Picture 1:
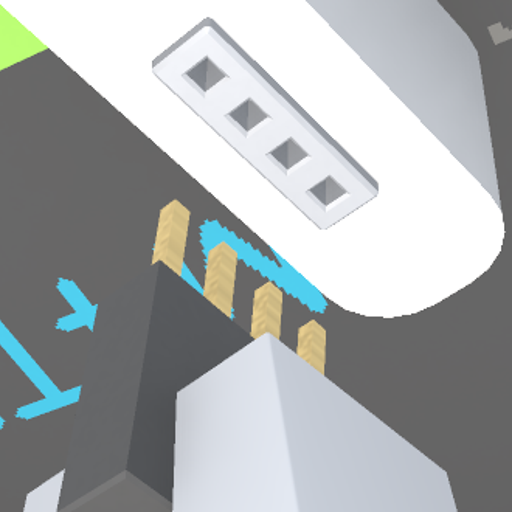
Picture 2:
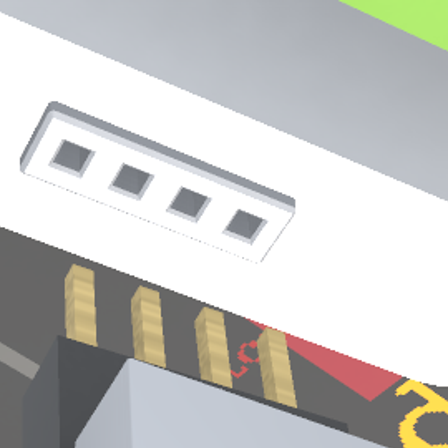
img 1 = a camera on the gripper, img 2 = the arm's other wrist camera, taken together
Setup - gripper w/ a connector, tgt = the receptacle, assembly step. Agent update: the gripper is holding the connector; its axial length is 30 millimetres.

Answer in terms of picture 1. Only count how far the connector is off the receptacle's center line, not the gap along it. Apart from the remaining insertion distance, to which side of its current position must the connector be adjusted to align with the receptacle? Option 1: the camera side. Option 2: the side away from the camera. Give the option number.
1
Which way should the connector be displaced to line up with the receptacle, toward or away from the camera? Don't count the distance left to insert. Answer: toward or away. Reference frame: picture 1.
toward
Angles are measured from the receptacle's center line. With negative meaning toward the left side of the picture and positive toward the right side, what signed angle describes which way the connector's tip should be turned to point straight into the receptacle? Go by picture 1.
-2°
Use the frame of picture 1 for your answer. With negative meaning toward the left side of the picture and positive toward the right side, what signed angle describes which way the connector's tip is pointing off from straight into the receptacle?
+2°
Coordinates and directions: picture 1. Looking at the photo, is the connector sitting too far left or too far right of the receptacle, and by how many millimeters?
Too far left, 1.5 mm
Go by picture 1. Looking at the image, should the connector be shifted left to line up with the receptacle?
No
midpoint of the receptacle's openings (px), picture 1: [268, 137]
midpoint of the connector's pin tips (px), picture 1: [246, 272]
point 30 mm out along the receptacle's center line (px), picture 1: [263, 397]
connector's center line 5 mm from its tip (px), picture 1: [241, 316]
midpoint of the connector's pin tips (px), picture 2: [177, 306]
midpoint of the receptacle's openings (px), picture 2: [160, 193]
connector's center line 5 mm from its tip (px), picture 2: [181, 354]
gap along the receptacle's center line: 15.5 mm
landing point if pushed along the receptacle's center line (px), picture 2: [172, 175]
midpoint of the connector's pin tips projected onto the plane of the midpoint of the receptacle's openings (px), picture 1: [250, 149]
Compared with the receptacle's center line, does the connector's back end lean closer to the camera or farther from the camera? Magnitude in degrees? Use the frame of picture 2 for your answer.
0°
